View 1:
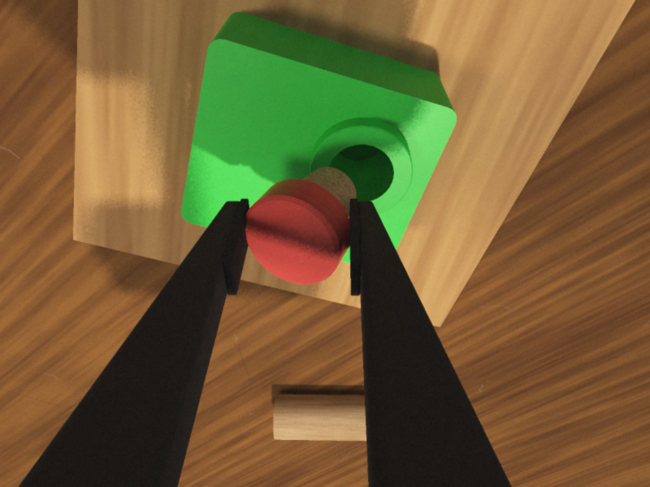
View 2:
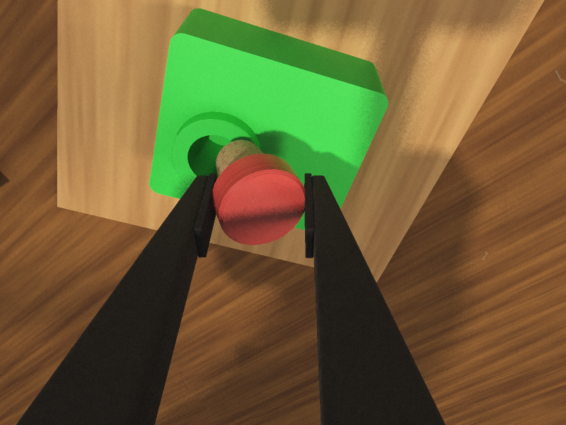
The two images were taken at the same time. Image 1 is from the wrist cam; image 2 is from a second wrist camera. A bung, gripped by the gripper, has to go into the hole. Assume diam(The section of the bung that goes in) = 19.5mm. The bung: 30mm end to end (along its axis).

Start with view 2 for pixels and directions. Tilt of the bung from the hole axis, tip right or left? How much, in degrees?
left, 20 deg
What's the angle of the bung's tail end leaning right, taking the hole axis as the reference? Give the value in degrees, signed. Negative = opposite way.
20
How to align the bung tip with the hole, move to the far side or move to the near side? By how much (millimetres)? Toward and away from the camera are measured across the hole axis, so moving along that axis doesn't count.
far side, 5.2 mm
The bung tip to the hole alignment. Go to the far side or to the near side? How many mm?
far side, 5.2 mm
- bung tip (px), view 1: [331, 191]
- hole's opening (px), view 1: [361, 174]
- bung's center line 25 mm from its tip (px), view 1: [296, 234]
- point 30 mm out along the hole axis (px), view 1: [364, 230]
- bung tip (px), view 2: [238, 160]
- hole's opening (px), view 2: [215, 160]
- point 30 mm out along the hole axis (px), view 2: [201, 210]
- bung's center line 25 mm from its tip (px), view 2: [260, 202]
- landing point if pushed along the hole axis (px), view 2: [240, 153]
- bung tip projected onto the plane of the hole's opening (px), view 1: [331, 182]
